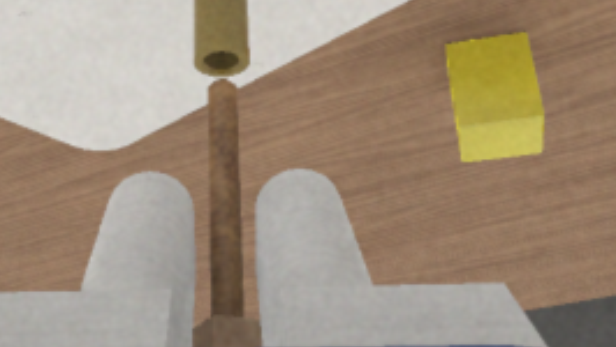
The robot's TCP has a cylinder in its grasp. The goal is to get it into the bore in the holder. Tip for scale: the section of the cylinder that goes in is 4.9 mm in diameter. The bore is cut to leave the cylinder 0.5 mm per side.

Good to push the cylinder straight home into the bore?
Yes. It's lined up and straight, so slide it straight in.
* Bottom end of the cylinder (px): [222, 83]
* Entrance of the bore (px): [221, 62]
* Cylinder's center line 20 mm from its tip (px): [224, 195]
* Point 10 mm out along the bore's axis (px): [222, 115]
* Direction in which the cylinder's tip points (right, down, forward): [-0.02, -0.87, 0.49]
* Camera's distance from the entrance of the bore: 15.7 cm
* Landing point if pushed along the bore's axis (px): [221, 63]
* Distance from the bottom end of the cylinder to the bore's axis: 0 mm
